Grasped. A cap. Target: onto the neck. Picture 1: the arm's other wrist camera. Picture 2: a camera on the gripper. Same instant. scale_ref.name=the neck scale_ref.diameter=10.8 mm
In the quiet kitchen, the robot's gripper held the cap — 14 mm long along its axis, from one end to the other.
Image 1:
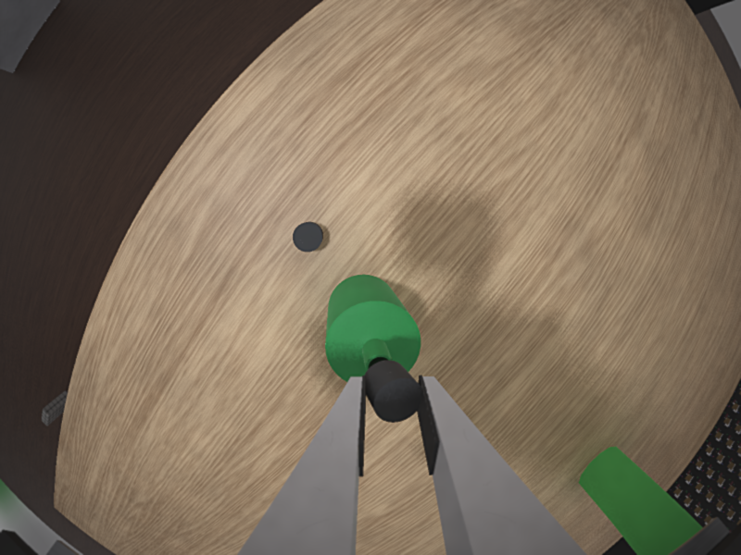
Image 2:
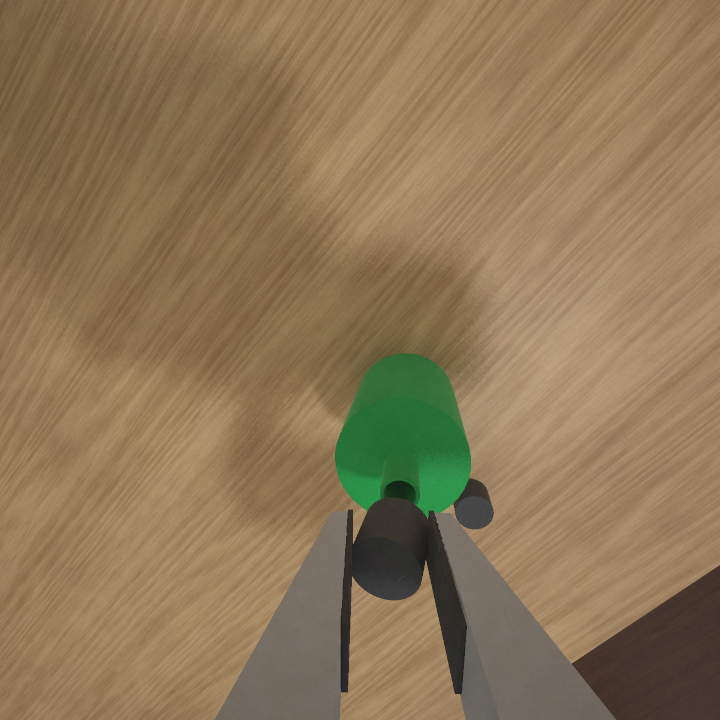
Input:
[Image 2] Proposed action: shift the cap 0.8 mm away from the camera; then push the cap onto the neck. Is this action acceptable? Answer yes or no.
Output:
No. That move goes the wrong way. Swing the cap's back end 9 degrees right and 3 degrees towards the camera, pivoting on its leading end. Move the cap 0.8 mm towards the camera. Then slide it straight on.
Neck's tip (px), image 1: [379, 367]
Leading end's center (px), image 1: [384, 380]
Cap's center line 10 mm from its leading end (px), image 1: [394, 394]
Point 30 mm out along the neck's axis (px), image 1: [393, 413]
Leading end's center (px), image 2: [397, 525]
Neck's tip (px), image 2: [399, 495]
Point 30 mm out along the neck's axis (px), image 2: [394, 578]
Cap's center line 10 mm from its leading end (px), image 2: [388, 554]
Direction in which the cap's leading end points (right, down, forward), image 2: [0.28, -0.29, 0.92]
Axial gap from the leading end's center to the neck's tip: 11.9 mm
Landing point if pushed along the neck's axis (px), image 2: [399, 498]
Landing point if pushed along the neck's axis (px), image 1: [380, 365]
